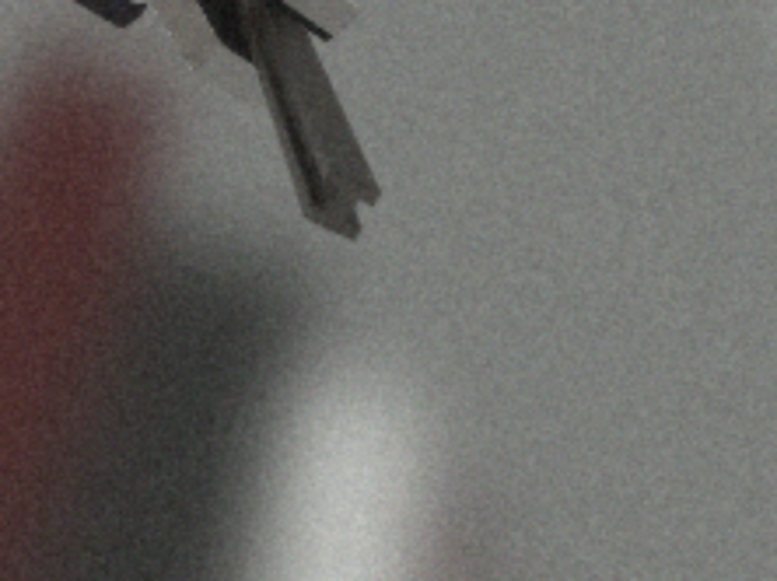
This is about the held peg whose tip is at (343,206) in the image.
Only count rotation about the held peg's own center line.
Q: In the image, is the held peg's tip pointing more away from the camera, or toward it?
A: toward
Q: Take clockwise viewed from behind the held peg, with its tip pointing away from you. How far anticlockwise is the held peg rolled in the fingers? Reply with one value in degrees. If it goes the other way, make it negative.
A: -17.4
